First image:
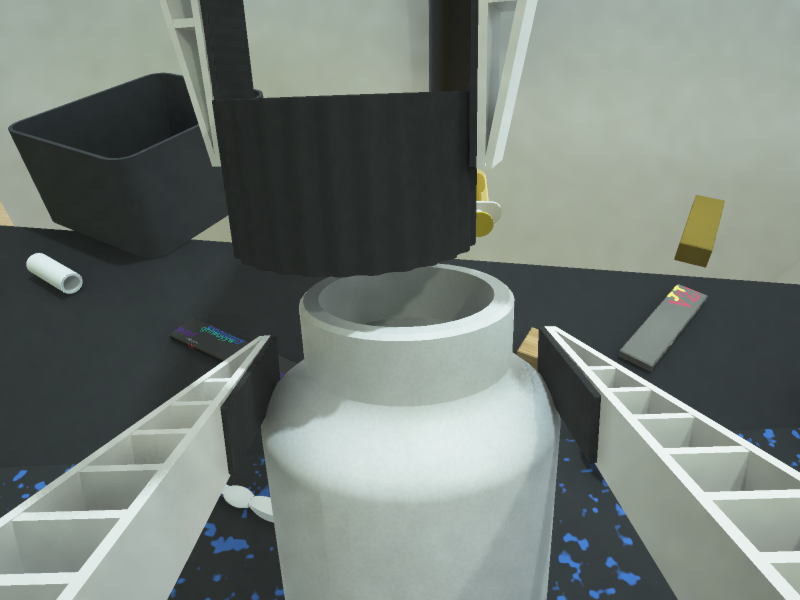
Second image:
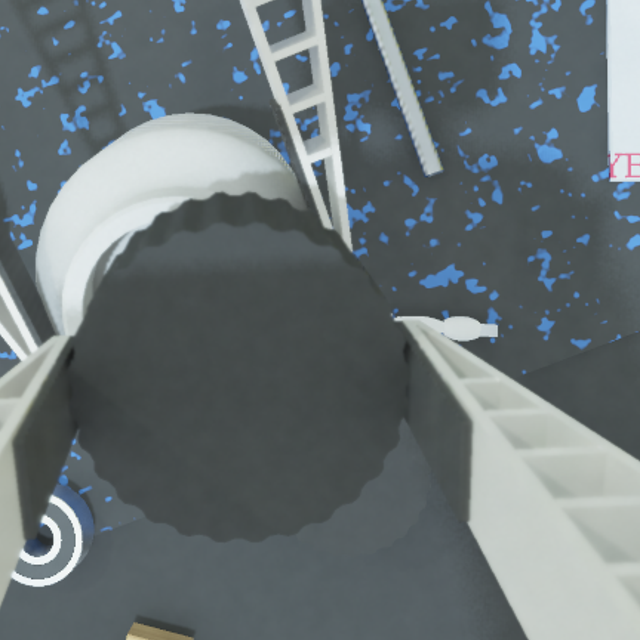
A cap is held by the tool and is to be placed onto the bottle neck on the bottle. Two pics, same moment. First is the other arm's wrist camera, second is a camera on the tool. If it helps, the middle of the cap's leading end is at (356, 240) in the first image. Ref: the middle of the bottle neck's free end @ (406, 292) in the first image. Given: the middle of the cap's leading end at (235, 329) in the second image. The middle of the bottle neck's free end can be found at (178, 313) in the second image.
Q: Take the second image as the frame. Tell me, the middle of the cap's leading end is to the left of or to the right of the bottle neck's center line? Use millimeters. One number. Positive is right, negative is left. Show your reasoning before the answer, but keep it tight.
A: Leading end at (235, 329), bottle neck at (178, 313)
Gap along the axis ≈ 11.2 mm
Pushed straight on, it lands at (234, 312)
Its miss has a component of 56.3 px right
Scale that way ≈ 5.0 px/mm
Offset = 56.3 / 5.0 = 11.3 mm
Final answer: 11.3
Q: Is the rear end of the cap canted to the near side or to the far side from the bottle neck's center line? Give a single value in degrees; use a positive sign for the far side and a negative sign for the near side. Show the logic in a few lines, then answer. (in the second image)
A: If it were straight, the cap would be seen about 18° from end-on
It's seen about 18° from end-on
Its rear end leans 18 - 18 = 0°
Final answer: 0
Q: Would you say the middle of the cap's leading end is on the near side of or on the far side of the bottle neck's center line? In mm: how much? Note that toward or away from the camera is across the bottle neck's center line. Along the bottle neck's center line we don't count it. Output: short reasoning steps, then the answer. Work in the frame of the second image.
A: The second image: leading end at (235, 329), bottle neck at (178, 313)
The first image: leading end at (356, 240), bottle neck at (406, 292)
Let g be the gap along the axis, d the offset away from the second image's camera, and s the offset to the right in the second image
s ≈ 11.3 mm
In the second image it looks 1.3 mm out along the axis: 0.3 g + 0.95 d - 0.11 s = 1.3
In the first image it looks 11.9 mm out along the axis: 0.94 g + 0.31 d + 0.14 s = 11.9
Solving: g = 11.3 mm, d = -0.9 mm
Final answer: Near side, 0.9 mm
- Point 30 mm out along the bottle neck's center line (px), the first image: (401, 152)
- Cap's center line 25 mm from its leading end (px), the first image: (348, 120)
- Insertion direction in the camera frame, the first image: [0.03, 0.94, 0.35]
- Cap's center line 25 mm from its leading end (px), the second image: (238, 379)
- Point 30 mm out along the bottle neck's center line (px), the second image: (168, 366)
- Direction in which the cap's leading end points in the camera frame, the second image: [0.00, -0.26, 0.97]
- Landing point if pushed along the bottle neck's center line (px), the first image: (359, 288)
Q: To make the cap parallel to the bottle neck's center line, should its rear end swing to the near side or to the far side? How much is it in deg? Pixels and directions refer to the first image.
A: 0 degrees
